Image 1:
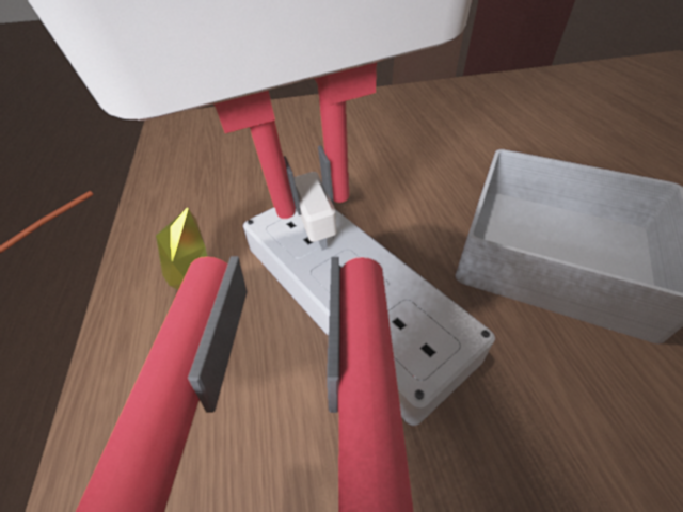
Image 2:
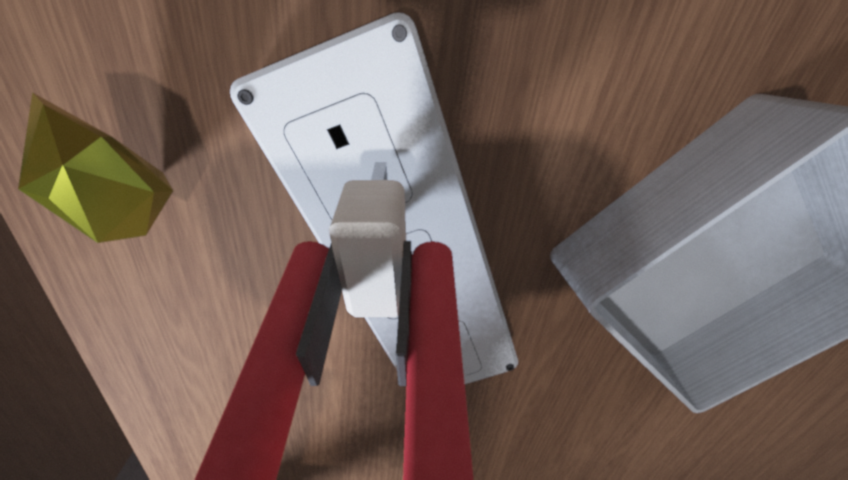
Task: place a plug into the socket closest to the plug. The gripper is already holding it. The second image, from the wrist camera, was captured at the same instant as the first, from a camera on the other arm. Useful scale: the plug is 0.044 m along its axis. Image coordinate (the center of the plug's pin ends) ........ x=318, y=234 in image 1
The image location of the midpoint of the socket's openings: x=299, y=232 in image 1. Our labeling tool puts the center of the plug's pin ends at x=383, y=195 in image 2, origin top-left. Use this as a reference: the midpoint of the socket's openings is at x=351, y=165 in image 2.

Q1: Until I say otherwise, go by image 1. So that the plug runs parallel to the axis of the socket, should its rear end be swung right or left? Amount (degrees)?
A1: Right, 2.7 degrees
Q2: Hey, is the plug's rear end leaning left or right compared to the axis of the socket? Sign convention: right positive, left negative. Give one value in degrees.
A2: -2.7
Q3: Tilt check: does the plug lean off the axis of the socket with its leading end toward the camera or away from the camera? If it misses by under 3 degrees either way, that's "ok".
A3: Away
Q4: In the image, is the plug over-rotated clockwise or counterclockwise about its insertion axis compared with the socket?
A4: clockwise
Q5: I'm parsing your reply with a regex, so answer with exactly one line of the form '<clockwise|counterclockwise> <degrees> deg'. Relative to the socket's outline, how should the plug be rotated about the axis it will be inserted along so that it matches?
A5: counterclockwise 18.9 deg
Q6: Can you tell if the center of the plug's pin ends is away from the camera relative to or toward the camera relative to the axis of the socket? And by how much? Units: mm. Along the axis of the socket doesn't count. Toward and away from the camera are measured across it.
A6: Toward, 8.3 mm
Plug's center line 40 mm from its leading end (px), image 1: x=312, y=196
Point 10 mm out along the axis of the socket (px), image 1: x=298, y=222
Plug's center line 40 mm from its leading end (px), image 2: x=371, y=271
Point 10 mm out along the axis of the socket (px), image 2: x=349, y=174
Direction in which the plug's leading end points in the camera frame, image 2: [0.00, -0.65, 0.76]
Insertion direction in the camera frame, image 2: [-0.09, -0.51, 0.86]
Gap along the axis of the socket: 3.7 mm
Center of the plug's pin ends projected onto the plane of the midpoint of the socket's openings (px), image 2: x=384, y=191
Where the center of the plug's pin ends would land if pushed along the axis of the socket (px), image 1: x=318, y=238
